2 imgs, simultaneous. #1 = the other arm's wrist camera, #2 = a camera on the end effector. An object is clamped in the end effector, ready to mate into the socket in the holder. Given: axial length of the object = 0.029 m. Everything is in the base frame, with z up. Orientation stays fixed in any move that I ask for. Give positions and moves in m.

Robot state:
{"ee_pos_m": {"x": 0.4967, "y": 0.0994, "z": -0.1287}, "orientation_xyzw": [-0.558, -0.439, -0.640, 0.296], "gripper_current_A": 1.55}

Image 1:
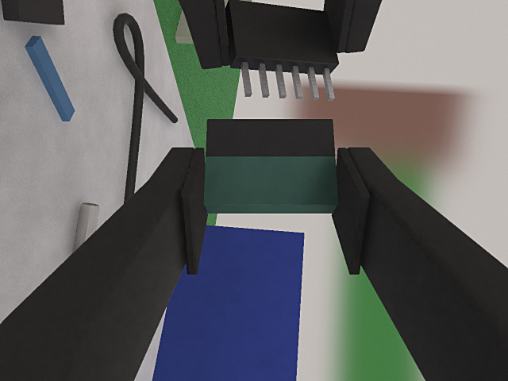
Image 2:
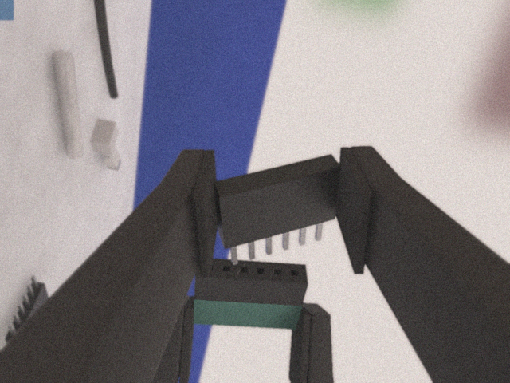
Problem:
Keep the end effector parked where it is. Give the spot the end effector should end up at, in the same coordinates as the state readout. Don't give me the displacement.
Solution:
{"x": 0.4967, "y": 0.0994, "z": -0.1287}
